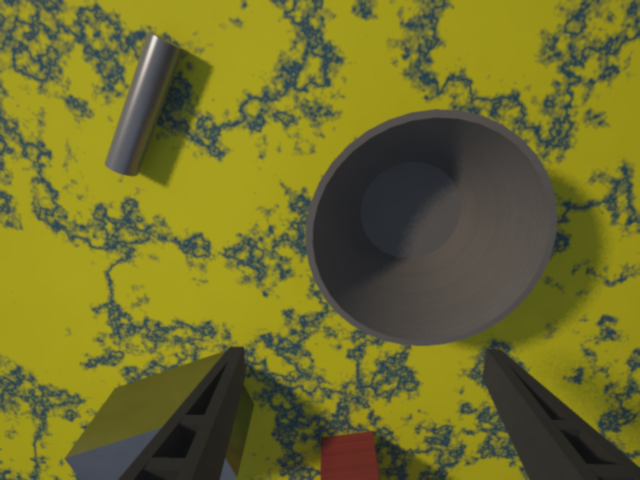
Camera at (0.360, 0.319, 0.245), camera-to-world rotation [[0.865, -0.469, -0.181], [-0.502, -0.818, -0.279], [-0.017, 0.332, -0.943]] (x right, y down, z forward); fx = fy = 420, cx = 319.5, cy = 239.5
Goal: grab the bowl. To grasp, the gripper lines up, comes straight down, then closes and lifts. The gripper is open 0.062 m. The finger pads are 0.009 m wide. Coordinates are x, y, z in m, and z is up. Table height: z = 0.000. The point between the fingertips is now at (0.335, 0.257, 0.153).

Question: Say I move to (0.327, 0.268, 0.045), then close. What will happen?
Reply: It swings in the fingers, since they grip too far from its center of mass.

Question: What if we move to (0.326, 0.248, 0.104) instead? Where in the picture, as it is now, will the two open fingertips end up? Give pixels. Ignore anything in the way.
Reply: (262, 310) and (426, 311)
